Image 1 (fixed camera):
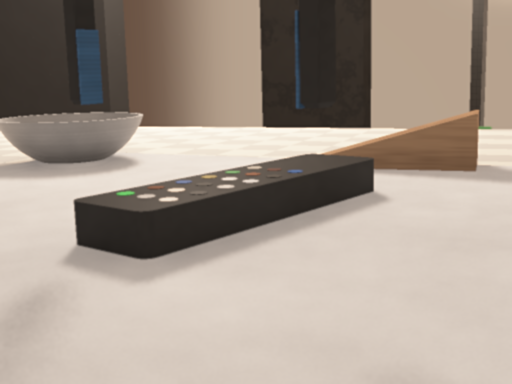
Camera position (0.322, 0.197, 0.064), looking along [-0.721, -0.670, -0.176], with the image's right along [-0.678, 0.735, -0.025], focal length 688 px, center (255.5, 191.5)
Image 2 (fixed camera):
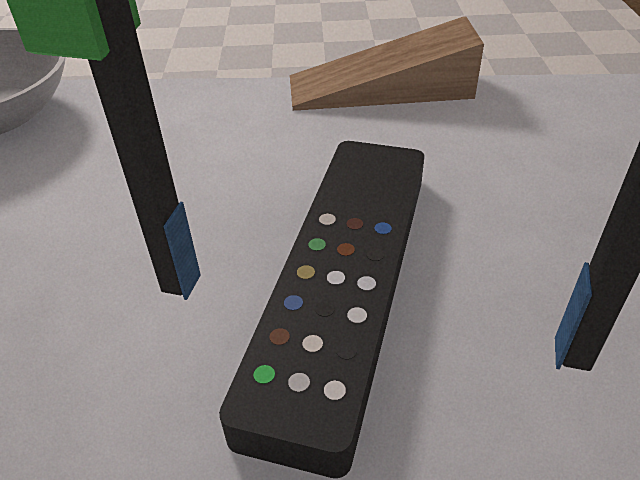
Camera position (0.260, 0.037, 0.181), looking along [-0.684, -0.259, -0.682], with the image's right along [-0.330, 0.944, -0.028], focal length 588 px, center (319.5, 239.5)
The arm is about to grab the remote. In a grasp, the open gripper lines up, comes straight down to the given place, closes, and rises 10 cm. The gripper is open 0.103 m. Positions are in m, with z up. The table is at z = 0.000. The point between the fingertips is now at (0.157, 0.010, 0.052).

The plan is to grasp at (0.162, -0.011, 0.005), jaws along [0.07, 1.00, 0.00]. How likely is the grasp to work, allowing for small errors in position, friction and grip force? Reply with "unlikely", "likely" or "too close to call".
likely
